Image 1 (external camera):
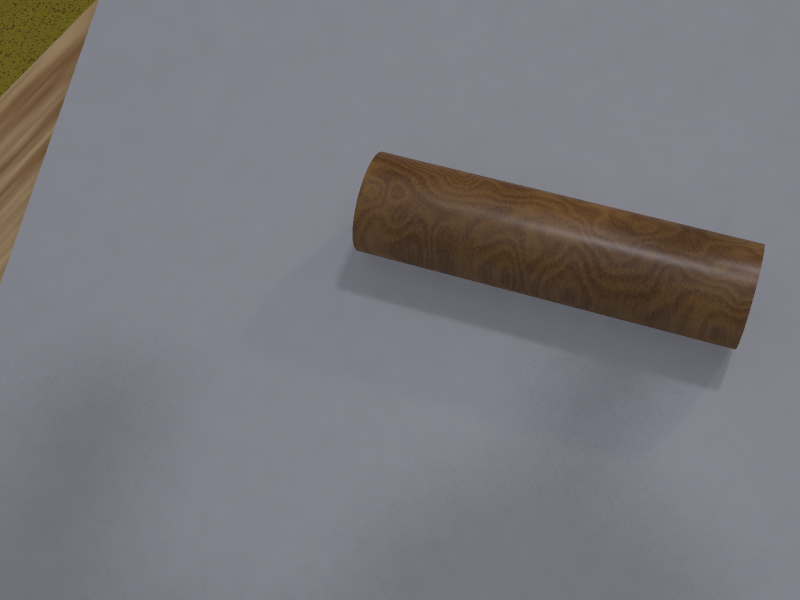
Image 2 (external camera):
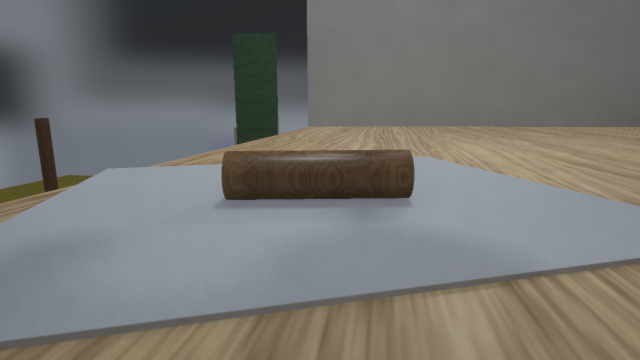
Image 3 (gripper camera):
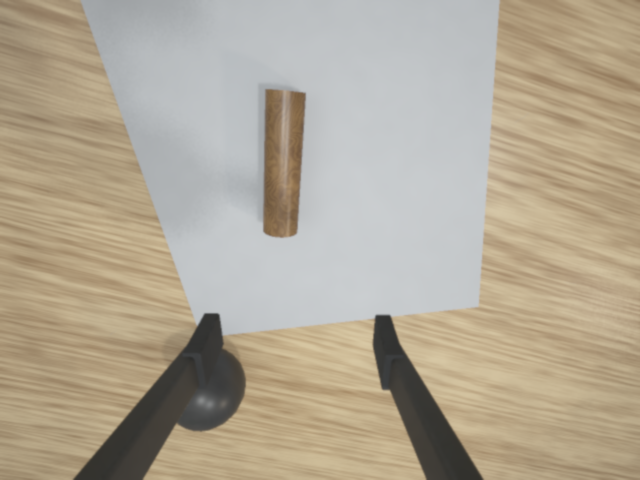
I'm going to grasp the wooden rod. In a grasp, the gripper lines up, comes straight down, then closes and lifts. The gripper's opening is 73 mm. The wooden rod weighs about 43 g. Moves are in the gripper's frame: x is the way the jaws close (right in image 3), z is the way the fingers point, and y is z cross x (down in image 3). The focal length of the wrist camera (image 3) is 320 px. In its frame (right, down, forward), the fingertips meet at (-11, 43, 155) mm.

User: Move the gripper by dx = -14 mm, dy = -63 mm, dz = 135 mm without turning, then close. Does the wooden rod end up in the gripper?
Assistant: Yes.

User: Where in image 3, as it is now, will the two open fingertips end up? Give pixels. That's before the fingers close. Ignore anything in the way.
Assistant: (243, 153) and (335, 154)

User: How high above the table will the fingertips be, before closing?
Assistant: 6 mm

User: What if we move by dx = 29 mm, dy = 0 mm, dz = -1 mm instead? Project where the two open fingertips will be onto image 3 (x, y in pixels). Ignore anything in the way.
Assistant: (281, 330) and (433, 331)

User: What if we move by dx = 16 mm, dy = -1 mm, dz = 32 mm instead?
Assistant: (265, 291) and (392, 292)

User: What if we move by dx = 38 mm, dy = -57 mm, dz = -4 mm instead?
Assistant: (297, 222) and (479, 223)

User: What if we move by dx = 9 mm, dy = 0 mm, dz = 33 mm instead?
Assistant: (253, 291) and (379, 292)
